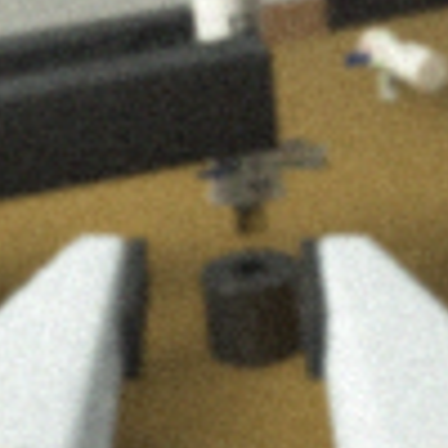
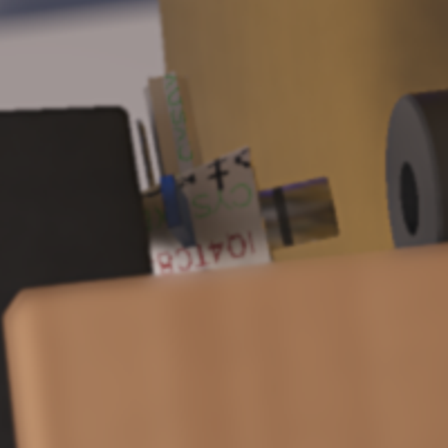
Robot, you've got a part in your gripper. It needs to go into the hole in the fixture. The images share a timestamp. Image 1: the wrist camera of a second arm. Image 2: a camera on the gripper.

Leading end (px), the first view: [251, 231]
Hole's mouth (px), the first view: [249, 267]
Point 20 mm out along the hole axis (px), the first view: [240, 175]
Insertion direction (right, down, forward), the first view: [0.10, 0.94, 0.31]
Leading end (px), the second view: [333, 205]
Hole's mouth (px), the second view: [409, 199]
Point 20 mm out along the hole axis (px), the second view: [212, 221]
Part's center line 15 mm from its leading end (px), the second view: [191, 236]
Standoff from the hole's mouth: 7 mm
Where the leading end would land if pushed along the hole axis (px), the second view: [405, 197]
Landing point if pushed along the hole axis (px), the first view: [255, 264]
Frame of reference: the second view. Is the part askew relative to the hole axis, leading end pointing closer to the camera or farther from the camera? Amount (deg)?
Closer, 7.6 deg
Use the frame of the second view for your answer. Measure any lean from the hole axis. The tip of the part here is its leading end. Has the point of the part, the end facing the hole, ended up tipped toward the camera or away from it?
Toward the camera
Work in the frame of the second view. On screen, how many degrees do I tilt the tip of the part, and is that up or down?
5.8°, down
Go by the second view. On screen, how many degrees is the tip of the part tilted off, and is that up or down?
5.8°, up
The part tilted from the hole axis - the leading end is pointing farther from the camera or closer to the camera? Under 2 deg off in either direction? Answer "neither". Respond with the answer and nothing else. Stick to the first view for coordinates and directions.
Closer
